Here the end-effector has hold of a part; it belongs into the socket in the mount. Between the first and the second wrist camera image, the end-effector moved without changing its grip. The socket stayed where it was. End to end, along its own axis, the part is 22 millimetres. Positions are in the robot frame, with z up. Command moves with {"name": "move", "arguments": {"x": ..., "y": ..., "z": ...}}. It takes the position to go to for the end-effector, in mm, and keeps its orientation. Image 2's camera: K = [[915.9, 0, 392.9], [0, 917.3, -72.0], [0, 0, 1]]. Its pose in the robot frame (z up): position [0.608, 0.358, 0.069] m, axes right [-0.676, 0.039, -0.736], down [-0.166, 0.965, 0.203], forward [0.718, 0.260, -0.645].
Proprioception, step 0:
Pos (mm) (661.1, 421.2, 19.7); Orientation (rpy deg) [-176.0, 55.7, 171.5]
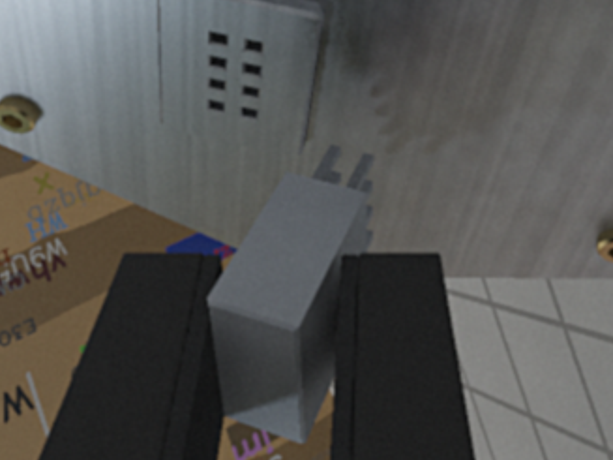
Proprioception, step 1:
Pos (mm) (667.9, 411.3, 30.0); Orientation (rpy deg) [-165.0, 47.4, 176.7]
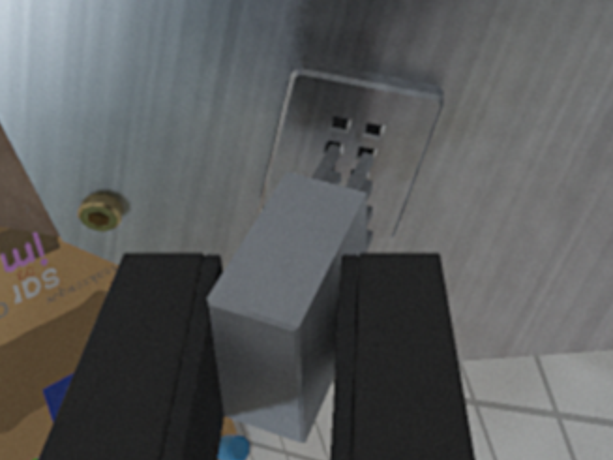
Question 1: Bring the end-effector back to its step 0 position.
{"name": "move", "arguments": {"x": 661.1, "y": 421.2, "z": 19.7}}
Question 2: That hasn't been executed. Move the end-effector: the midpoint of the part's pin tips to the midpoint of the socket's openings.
{"name": "move", "arguments": {"x": 671.1, "y": 410.0, "z": 28.1}}
